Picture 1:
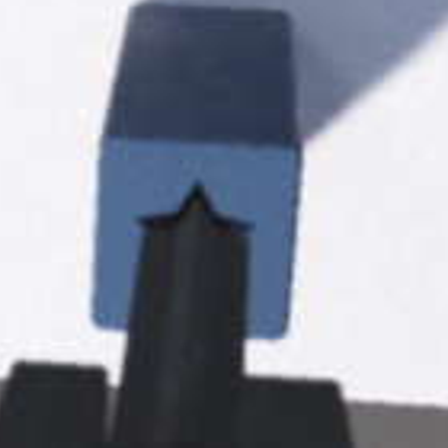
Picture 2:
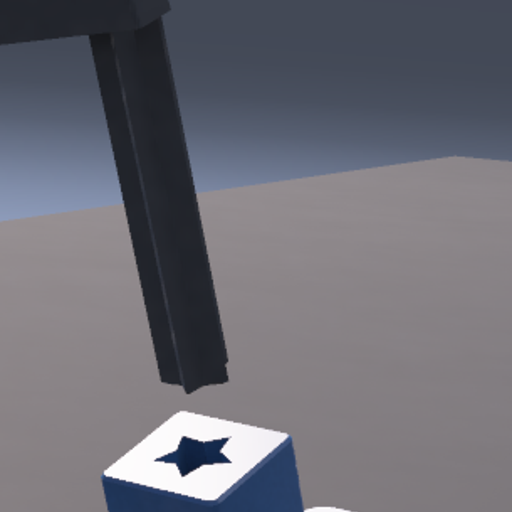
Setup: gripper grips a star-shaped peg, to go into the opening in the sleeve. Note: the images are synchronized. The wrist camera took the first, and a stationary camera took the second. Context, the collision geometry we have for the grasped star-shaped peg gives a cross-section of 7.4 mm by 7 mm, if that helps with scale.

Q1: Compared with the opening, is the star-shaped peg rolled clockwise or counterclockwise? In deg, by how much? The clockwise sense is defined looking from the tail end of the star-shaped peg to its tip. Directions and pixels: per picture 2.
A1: 0°

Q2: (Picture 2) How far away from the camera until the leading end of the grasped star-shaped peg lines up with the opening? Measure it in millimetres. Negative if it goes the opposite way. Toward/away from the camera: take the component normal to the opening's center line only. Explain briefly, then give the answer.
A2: Picture 2: tip at [199, 379], opening at [195, 454]
Picture 1: tip at [195, 249], opening at [194, 240]
Let g be the gap along the axis, d the offset away from picture 2's camera, and s the offset to the right in picture 2
s ≈ 1.7 mm
In picture 2 it looks 7.4 mm out along the axis: 0.87 g + 0.49 d = 7.4
In picture 1 it looks 0.1 mm across the axis (right is positive): -0.76 d - 0.66 s = 0.1
Solving: g = 9.4 mm, d = -1.6 mm
=> 1.6

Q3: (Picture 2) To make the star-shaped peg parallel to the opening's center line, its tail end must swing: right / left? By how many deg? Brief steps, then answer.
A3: Tip at [199, 379]
30 mm back along its center line: [143, 104]
If it were straight, that would be at [149, 106]
The difference has a component of 4.9 px left
At about 10.4 px/mm, that's 4.9 / 10.4 = 0.5 mm
Its tail end leans asin(0.5 / 30) = 1° that way, so its tip points right
=> Right, 1°

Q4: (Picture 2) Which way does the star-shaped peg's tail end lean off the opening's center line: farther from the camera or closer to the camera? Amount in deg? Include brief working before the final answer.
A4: If it were straight, the star-shaped peg would be seen about 62° from end-on
It's seen about 64° from end-on
Its tail end leans 64 - 62 = 2° farther from the camera, so its tip points closer to the camera
=> Farther, 2°

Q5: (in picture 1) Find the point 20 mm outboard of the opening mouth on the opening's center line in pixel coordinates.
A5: [188, 336]

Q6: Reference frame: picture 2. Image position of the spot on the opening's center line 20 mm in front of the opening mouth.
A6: [163, 283]

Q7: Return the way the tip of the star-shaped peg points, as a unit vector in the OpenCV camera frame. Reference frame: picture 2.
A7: [0.20, 0.89, 0.40]

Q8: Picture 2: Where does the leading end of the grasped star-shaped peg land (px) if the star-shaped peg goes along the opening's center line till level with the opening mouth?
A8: [213, 459]

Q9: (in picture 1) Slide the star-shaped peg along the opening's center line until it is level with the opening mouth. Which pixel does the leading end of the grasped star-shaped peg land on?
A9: [197, 209]
